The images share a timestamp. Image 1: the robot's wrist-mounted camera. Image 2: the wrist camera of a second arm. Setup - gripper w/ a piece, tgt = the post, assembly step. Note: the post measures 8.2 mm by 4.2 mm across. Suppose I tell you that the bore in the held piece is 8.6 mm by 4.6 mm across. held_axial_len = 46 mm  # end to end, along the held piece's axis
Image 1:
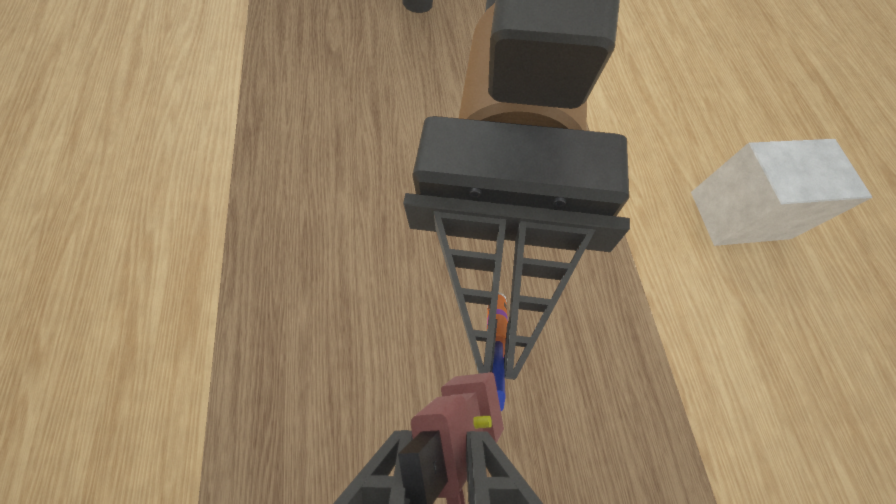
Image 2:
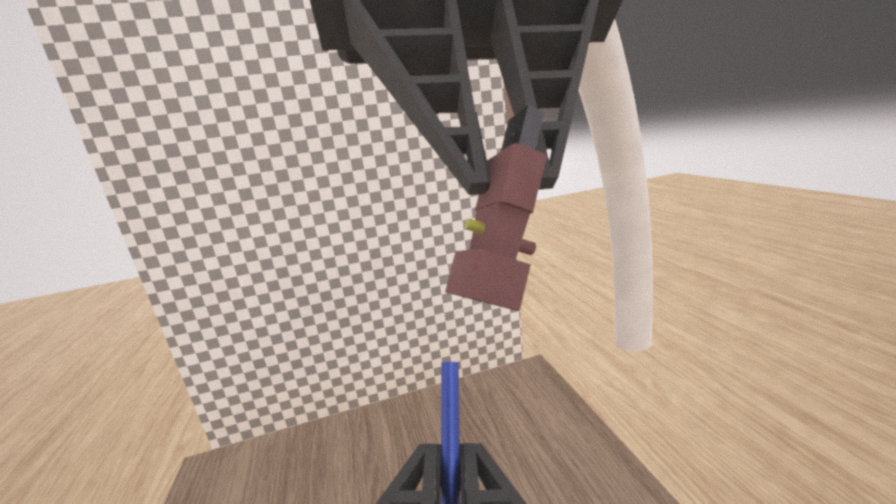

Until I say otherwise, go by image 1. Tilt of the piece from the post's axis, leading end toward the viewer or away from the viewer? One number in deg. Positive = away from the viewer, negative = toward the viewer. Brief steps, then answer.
Leading end at [478, 403]
30 mm back along its center line: [442, 445]
If it were straight, that would be at [472, 481]
The difference has a component of 27.9 px toward the viewer
At about 3.83 px/mm, that's 27.9 / 3.83 = 7.3 mm
Its back end leans asin(7.3 / 30) = 14° that way, so its leading end points away from the viewer
=> +14
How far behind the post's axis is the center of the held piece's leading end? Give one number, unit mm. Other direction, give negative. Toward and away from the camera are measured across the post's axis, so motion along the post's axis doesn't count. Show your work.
Image 1: leading end at [478, 403], post at [498, 401]
Image 2: leading end at [479, 301], post at [450, 362]
Let g be the gap along the axis, d the offset away from image 1's camera, and s the offset to the right in image 1
s ≈ -6.3 mm
In image 1 it looks 0.6 mm out along the axis: 0.54 g + 0.84 d + 0.03 s = 0.6
In image 2 it looks 13.6 mm out along the axis: 1.0 g - 0.06 d + 0.01 s = 13.6
Solving: g = 13.2 mm, d = -7.6 mm
=> -7.6
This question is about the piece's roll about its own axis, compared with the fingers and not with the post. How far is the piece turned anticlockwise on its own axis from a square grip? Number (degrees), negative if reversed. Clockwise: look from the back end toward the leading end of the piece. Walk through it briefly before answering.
Across its leading end, its midline runs from [472, 374] to [483, 432]
Square in the fingers, that would run from [478, 374] to [477, 431]
So it's rolled about 12° anticlockwise
=> +12
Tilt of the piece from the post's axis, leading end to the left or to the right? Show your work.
Leading end at [478, 403]
30 mm back along its center line: [442, 445]
If it were straight, that would be at [472, 481]
The difference has a component of 30.7 px to the left
At about 4.47 px/mm, that's 30.7 / 4.47 = 6.9 mm
Its back end leans asin(6.9 / 30) = 13° that way, so its leading end points to the right
=> Right
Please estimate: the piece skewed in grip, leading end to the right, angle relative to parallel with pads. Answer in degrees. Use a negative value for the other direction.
+20
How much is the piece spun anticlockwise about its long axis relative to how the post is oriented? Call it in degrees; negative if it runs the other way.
+20
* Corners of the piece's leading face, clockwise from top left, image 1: [452, 376], [493, 371], [504, 430], [462, 433]
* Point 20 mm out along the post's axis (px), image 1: [499, 442]
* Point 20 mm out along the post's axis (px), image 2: [449, 281]
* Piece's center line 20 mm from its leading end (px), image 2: [500, 219]
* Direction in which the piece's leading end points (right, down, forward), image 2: [-0.25, 0.96, -0.10]
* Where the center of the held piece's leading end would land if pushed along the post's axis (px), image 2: [481, 360]
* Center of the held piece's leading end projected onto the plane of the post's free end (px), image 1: [479, 379]
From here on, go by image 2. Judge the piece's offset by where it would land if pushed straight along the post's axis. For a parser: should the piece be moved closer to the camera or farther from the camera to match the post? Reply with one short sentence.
It should be moved farther from the camera.
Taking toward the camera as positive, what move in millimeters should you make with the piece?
-6.7 mm
